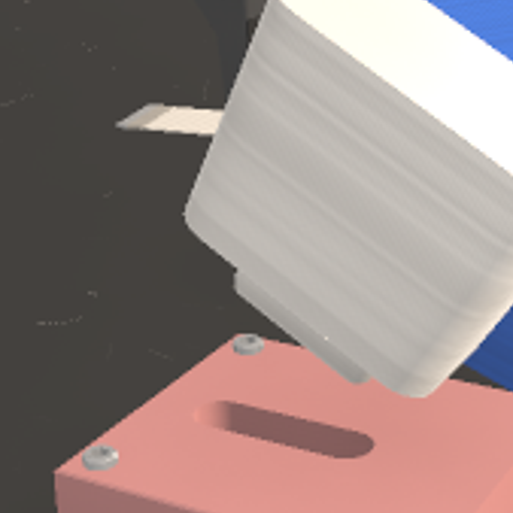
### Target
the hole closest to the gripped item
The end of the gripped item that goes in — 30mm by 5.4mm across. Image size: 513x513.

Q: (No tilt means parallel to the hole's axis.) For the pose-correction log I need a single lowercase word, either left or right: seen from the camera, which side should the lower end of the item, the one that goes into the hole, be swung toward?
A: right
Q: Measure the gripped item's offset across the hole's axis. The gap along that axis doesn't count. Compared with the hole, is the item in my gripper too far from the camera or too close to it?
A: It's too far from the camera.
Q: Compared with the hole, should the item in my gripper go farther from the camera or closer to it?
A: It should go closer to the camera.
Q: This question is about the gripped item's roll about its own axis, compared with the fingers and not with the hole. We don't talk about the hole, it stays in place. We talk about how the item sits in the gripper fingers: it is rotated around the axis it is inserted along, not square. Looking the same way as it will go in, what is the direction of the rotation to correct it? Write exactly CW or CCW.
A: CW
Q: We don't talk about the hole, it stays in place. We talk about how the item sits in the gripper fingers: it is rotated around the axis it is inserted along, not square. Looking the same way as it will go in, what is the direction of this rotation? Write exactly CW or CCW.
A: CCW
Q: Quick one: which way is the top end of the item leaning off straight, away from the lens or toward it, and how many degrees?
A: Toward the lens, 15°
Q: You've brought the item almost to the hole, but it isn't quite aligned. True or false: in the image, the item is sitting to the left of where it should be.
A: False
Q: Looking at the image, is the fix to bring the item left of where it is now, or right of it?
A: The fix is to bring it left.
